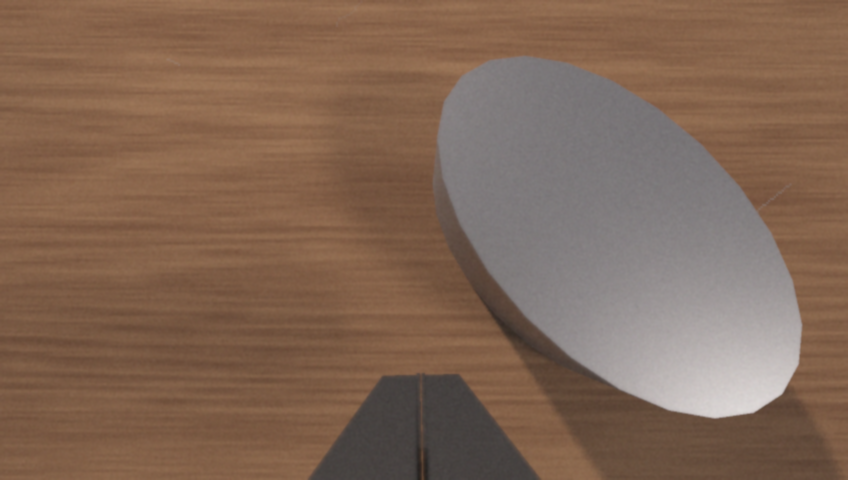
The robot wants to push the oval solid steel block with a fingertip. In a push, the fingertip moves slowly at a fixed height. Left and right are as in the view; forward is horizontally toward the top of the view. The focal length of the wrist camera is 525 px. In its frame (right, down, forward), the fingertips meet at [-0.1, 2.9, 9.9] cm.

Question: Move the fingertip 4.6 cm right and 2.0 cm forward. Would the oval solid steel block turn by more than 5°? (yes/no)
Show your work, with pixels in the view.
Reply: The push goes from [421, 391] to [655, 285].
In the view, it goes mostly right.
The center of mass is at [584, 241]. Projected to the push's height, it's at [602, 234].
The push's line passes below the center of mass.
Pushing right, below the center of mass, turns it counterclockwise.
Answer: yes

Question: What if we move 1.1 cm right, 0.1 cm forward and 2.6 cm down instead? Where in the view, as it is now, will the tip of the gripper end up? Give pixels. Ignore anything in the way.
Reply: [465, 370]

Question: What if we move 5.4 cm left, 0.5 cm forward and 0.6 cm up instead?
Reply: [114, 368]

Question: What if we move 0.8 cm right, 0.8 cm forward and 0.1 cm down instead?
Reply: [460, 345]

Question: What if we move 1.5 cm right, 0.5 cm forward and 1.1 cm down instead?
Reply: [493, 356]
